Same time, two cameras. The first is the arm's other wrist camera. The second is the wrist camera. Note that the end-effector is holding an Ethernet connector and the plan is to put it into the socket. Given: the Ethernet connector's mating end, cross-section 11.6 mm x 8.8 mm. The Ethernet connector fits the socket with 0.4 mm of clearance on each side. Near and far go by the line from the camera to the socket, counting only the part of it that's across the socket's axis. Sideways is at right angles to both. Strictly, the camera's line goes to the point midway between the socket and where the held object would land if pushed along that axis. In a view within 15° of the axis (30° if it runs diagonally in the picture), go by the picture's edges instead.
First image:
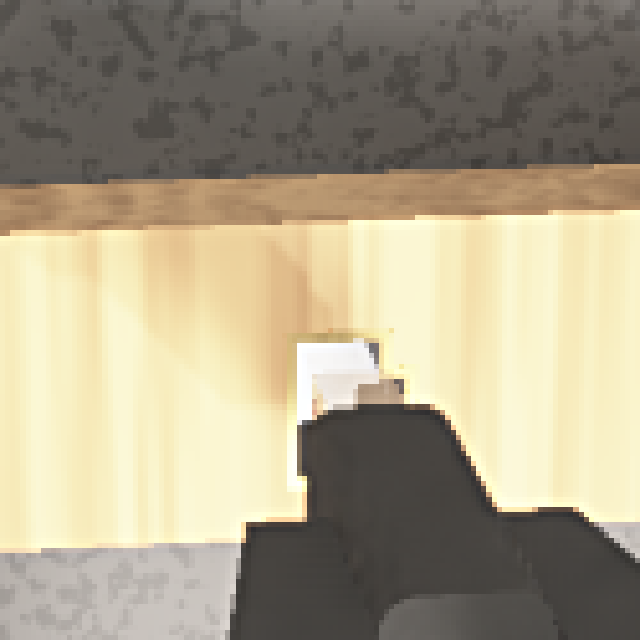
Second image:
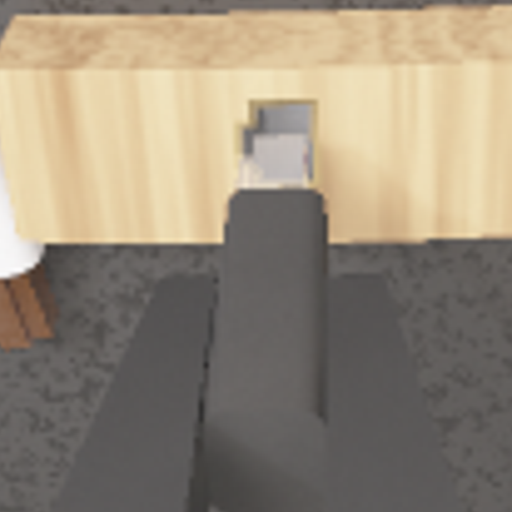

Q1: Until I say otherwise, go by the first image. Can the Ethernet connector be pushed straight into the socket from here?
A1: Yes. It's lined up and straight, so slide it straight in.
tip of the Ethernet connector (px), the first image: [350, 435]
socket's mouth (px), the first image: [338, 409]
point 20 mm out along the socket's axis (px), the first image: [373, 490]
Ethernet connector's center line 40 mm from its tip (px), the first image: [431, 624]
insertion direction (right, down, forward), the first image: [-0.09, -0.34, 0.94]
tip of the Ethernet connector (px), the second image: [283, 171]
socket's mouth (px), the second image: [284, 144]
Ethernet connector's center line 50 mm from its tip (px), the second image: [267, 443]
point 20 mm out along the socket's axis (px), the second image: [279, 230]
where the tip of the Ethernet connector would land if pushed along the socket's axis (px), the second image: [284, 144]
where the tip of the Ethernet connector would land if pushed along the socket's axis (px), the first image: [339, 409]
